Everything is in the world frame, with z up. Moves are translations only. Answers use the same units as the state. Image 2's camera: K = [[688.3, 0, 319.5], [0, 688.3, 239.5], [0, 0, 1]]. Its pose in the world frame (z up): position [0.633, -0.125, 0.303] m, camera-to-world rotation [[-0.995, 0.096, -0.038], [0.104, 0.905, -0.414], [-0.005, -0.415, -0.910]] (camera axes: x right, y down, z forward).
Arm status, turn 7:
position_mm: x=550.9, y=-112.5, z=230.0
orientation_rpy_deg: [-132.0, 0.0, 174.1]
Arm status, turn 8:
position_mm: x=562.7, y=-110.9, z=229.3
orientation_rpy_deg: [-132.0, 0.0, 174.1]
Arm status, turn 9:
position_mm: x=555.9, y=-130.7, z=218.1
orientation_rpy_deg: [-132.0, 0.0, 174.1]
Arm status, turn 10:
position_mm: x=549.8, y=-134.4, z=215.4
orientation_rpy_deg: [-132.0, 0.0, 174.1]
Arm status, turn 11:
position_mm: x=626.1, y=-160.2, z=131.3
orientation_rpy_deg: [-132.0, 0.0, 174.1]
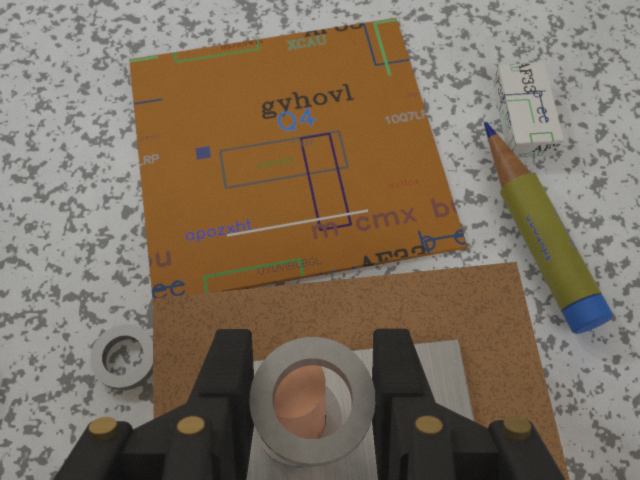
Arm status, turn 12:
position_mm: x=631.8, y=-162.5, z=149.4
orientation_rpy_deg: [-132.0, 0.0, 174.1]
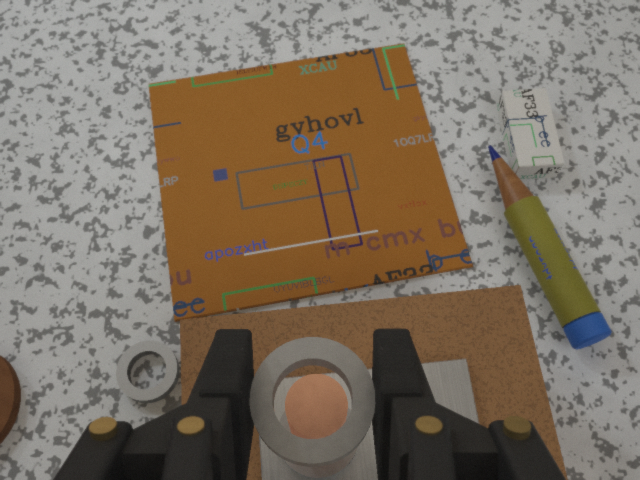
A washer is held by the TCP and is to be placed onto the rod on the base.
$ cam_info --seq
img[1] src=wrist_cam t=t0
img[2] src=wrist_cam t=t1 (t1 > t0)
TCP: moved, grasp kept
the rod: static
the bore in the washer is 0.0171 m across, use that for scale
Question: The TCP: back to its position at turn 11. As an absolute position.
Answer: x=626.1, y=-160.2, z=131.3
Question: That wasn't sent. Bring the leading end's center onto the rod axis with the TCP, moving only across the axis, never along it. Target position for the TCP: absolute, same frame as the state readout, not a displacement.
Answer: x=630.8, y=-167.6, z=149.4
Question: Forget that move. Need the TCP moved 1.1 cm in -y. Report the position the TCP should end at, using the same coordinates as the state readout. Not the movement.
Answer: x=631.8, y=-173.5, z=149.4
